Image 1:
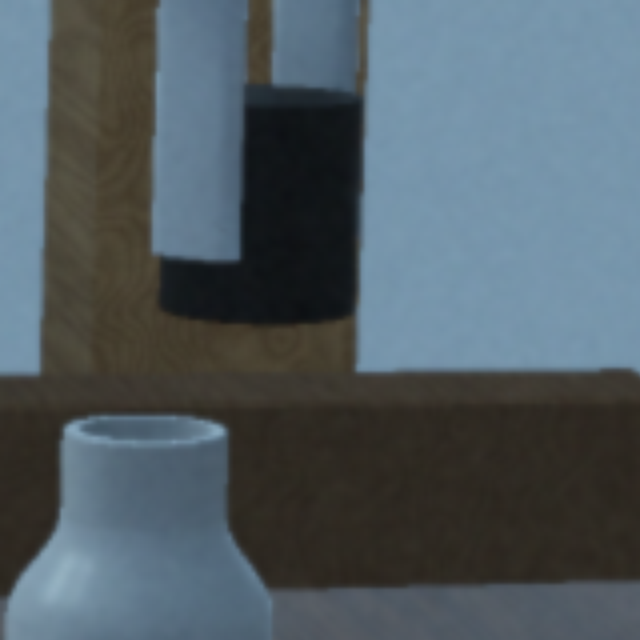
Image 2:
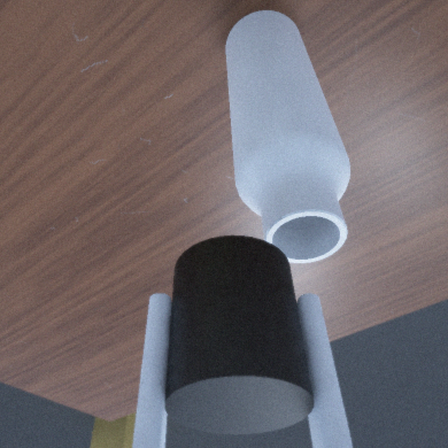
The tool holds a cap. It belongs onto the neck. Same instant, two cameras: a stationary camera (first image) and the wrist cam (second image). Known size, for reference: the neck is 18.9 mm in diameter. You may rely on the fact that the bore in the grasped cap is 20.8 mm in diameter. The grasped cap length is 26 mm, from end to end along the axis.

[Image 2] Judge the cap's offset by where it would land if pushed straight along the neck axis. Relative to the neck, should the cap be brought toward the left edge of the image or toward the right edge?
It should be brought toward the right edge.

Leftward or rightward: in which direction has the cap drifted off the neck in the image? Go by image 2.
Leftward

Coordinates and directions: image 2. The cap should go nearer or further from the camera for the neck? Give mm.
Further, 7.4 mm.

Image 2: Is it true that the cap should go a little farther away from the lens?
Yes
